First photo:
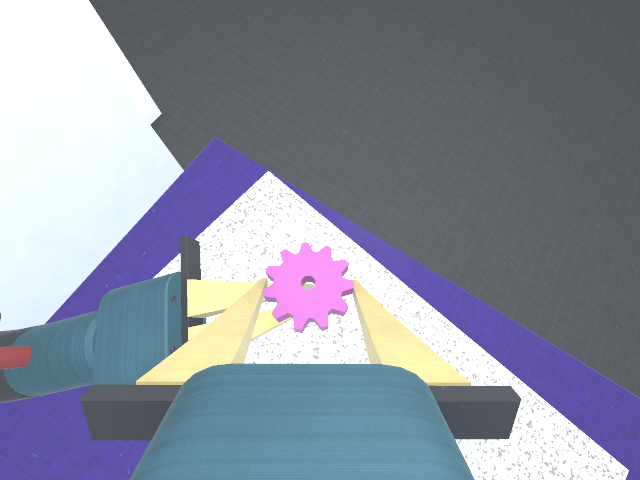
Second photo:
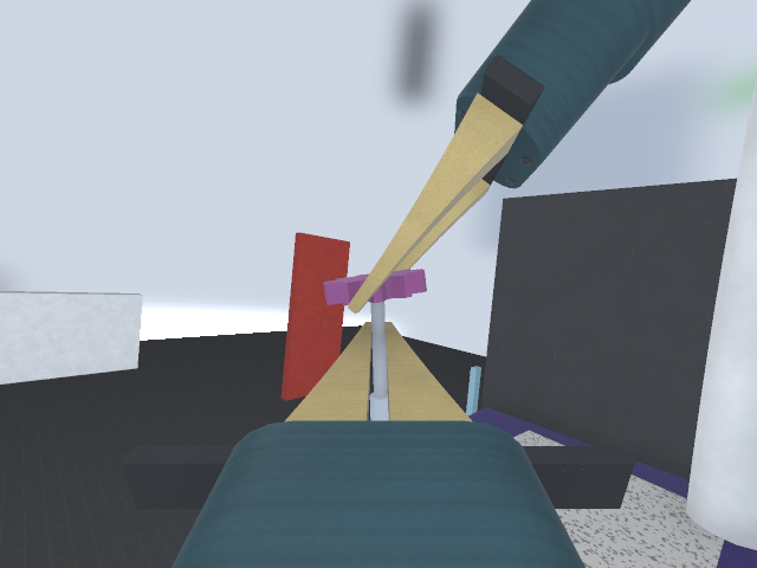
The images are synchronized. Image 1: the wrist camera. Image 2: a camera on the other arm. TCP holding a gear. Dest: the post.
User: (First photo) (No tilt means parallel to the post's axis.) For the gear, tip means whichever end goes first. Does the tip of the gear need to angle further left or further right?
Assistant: Further left
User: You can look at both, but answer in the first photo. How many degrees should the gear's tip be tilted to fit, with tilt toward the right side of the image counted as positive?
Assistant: -4°
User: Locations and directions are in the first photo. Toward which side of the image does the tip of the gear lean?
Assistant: Right
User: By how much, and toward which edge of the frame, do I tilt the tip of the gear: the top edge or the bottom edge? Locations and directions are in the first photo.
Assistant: 5° toward the top edge
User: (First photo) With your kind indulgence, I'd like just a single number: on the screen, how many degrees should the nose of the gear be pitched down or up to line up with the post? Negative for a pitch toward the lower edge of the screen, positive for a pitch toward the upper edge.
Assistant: +5°
